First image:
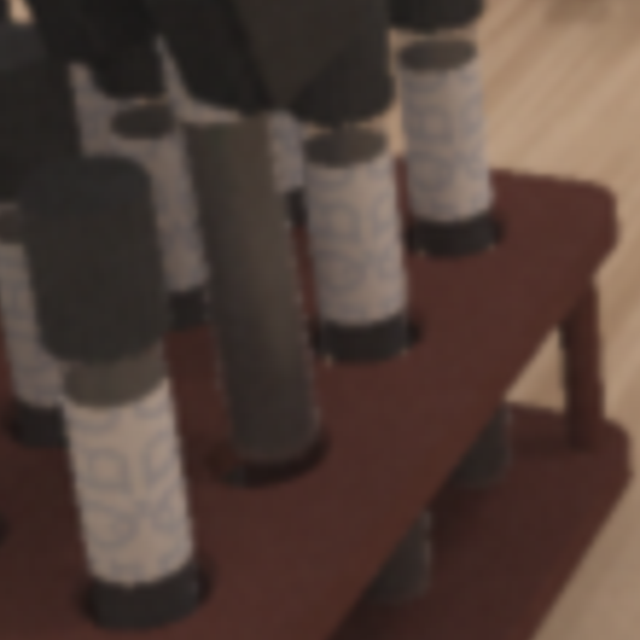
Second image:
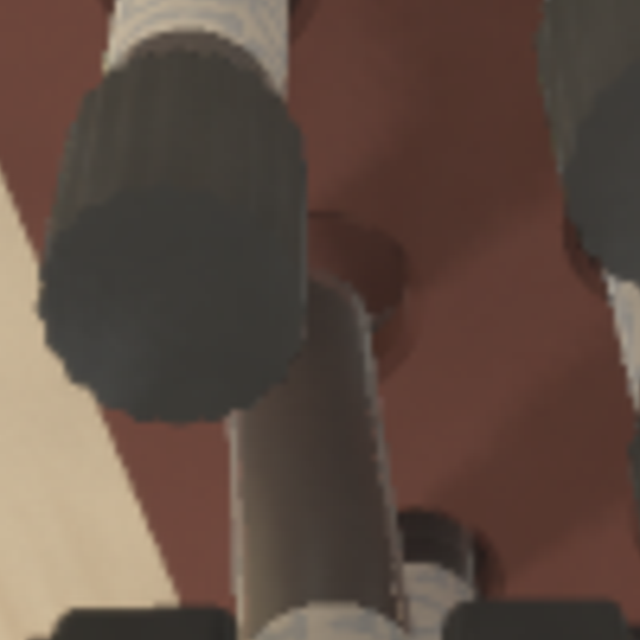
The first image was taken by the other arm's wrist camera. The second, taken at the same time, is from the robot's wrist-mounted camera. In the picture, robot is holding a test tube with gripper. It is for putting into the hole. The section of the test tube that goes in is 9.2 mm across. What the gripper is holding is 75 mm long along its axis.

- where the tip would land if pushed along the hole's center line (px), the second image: (296, 312)
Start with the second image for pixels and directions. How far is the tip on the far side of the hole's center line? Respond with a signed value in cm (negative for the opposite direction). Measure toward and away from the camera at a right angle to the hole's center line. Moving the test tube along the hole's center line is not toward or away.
0.03
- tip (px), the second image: (295, 322)
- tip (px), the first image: (276, 440)
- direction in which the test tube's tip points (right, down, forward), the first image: [0.09, 0.92, 0.38]
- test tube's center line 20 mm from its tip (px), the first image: (247, 262)
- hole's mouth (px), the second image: (320, 308)
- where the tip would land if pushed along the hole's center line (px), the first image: (277, 451)
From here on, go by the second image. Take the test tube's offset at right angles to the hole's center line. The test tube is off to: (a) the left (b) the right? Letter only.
a
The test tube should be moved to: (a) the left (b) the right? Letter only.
b
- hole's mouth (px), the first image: (263, 448)
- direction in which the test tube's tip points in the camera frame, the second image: [-0.10, -0.65, 0.75]
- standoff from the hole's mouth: 0.14 cm
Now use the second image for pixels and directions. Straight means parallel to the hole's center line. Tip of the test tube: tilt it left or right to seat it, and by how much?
Right by 3°
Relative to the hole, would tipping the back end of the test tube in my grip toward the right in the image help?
No
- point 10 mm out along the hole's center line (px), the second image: (321, 386)
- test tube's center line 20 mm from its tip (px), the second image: (311, 493)
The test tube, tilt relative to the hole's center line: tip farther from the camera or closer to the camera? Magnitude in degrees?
0°
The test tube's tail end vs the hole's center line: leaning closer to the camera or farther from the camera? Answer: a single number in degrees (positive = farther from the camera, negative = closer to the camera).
0
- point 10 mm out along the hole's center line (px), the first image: (252, 363)
